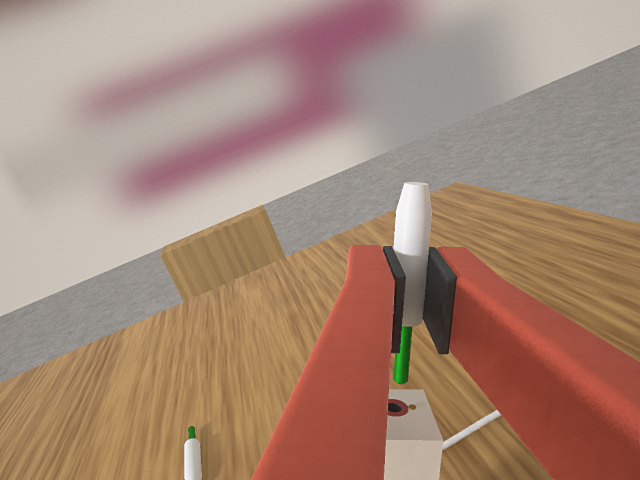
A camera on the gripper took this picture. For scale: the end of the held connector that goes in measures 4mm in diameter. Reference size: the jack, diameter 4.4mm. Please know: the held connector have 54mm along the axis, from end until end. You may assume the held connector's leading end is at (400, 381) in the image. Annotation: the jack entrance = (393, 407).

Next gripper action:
Tilt the held connector's back end 3° nearer to the camera, pivoting on its tip. Move the held connector 1 mm to the left and 2 mm nearer to the camera. Then slide it straight in.
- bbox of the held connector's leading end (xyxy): [395, 378, 405, 384]
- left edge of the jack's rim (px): (385, 406)
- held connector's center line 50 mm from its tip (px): (415, 198)
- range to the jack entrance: 14.6 cm
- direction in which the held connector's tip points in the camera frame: [-0.03, 0.97, 0.25]
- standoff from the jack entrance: 7 mm
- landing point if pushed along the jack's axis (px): (398, 404)
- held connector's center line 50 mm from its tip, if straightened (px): (414, 200)
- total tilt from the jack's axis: 3°
